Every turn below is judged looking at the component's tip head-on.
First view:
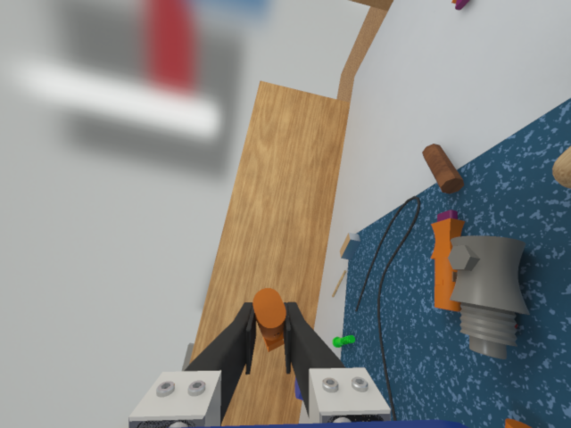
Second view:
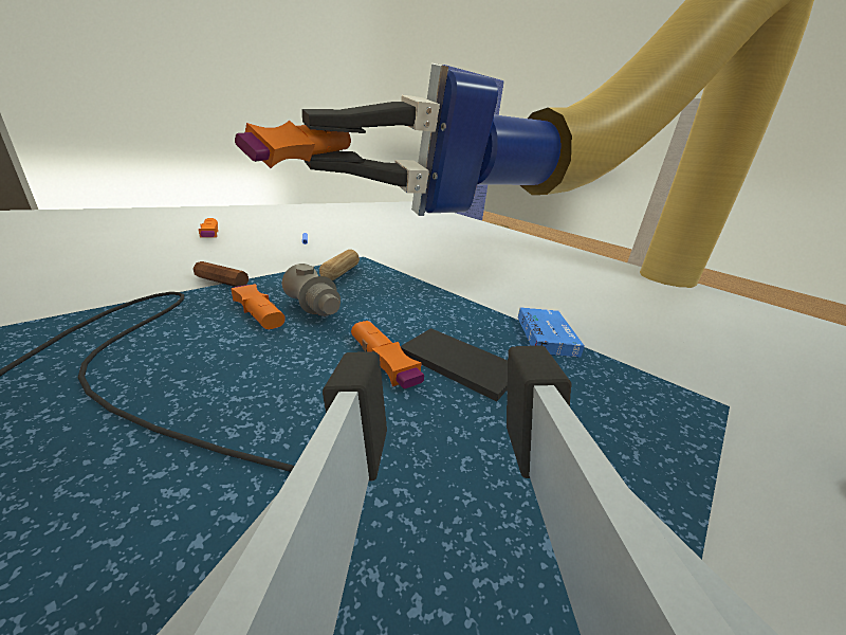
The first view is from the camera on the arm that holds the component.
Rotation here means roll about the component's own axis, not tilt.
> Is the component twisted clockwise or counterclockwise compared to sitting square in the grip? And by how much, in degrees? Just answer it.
23.8 degrees clockwise
